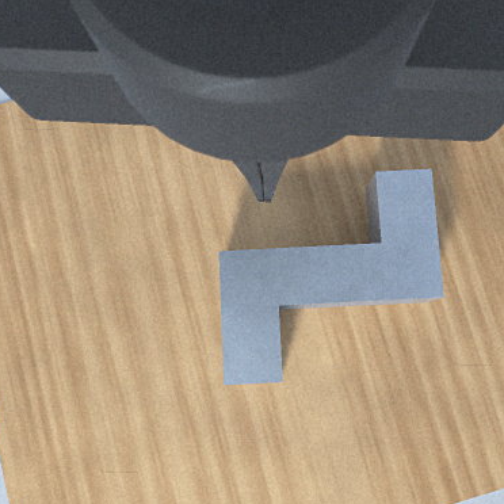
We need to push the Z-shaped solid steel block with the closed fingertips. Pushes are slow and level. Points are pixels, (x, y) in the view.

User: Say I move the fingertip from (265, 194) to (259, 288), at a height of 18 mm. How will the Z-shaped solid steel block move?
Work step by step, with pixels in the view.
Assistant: In the view, it goes mostly down.
The center of mass is at (327, 277).
The push's line passes left of the center of mass.
Pushing down, left of the center of mass, turns it counterclockwise.
Answer: It slides, and turns counterclockwise by about 20° (seen from above).
